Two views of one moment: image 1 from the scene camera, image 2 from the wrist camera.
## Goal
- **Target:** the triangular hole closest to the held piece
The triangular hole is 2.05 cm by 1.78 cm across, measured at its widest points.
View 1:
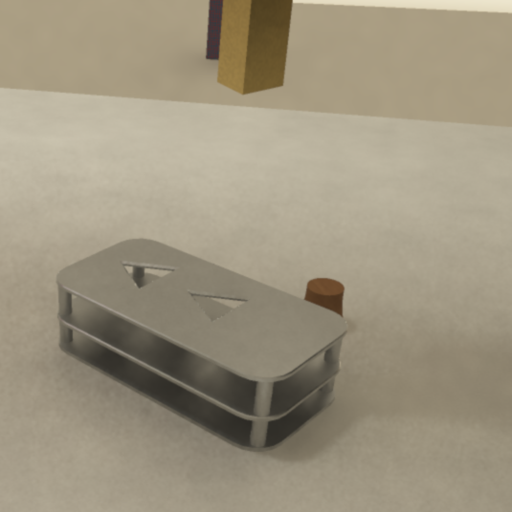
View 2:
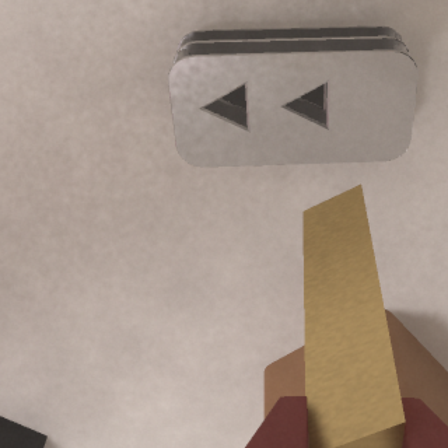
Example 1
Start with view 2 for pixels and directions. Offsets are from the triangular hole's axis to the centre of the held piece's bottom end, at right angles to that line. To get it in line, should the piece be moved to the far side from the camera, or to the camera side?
To the far side from the camera, 1.2 mm.
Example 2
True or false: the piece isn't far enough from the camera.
True
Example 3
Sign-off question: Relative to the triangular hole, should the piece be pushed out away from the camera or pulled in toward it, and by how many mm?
Out away from the camera, 1.2 mm
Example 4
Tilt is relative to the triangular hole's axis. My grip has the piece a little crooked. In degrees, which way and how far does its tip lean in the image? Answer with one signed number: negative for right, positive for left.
-2°
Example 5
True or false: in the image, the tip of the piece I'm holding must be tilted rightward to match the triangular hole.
False
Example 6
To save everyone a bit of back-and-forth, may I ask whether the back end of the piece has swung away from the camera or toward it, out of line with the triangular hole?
Toward
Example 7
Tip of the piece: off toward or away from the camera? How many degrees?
Away, 4°
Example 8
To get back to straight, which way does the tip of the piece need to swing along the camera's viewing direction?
Toward the camera
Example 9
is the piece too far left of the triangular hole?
no
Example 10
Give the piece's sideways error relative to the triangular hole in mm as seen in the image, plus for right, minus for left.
+3.5 mm
